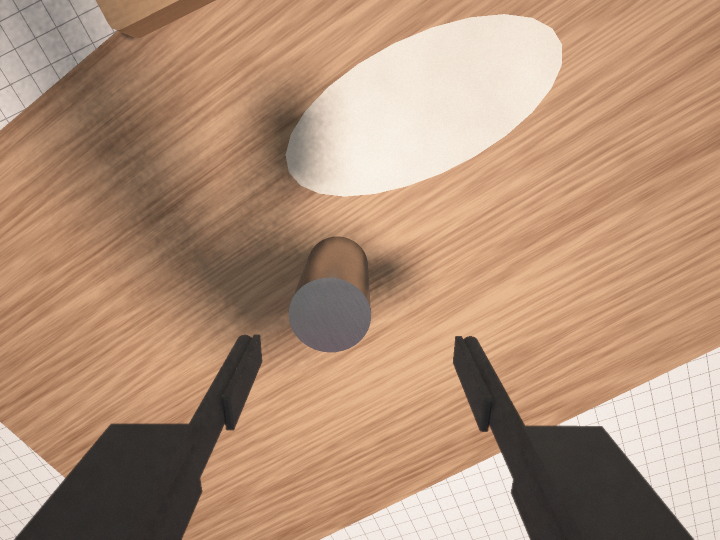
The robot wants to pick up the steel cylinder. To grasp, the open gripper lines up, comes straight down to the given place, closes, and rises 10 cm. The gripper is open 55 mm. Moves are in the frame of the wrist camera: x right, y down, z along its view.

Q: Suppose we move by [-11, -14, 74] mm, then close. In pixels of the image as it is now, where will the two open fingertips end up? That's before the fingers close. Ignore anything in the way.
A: [276, 287] and [393, 287]

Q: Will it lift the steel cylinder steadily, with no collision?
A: Yes

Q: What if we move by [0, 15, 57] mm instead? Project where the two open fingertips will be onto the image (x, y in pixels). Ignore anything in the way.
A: [294, 357] and [422, 358]

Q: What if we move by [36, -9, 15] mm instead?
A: [383, 311] and [553, 312]

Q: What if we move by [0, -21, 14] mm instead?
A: [272, 273] and [443, 274]

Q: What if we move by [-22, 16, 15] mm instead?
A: [205, 386] and [375, 387]
